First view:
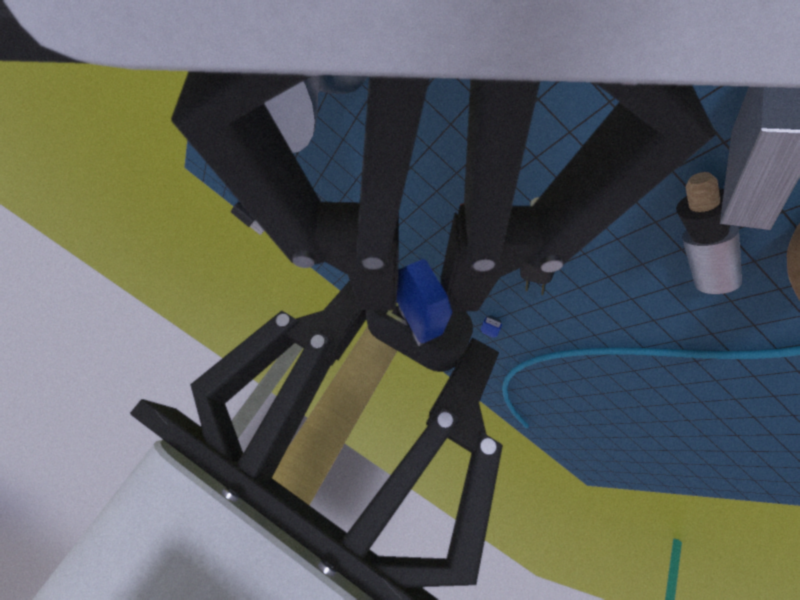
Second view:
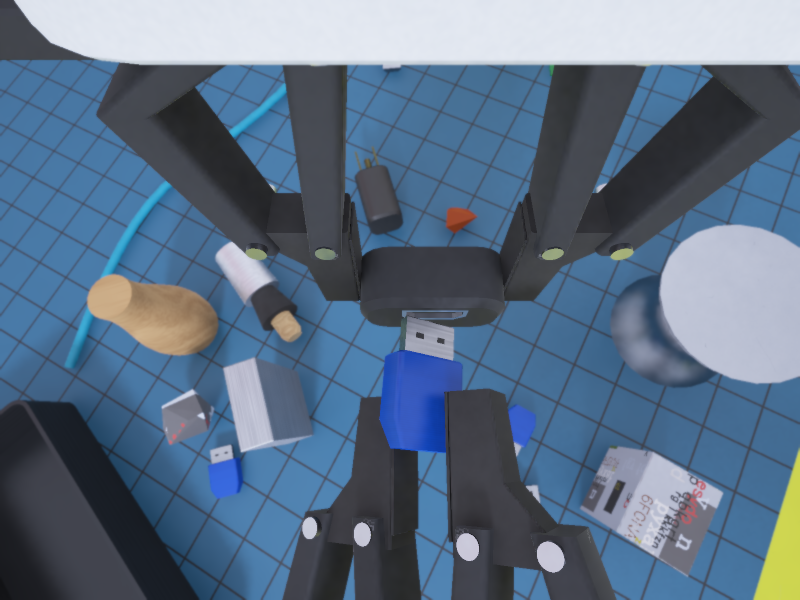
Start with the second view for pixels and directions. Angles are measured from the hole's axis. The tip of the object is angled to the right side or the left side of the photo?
It is angled to the right side.
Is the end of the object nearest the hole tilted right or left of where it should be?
right
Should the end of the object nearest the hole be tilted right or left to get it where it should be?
left
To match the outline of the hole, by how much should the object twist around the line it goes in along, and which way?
Anticlockwise, 31°.
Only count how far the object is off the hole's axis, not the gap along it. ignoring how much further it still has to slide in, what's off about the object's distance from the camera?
it's too close
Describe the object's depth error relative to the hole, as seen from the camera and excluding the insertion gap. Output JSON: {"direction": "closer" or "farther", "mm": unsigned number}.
{"direction": "closer", "mm": 3.6}
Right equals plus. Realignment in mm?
2.1 mm
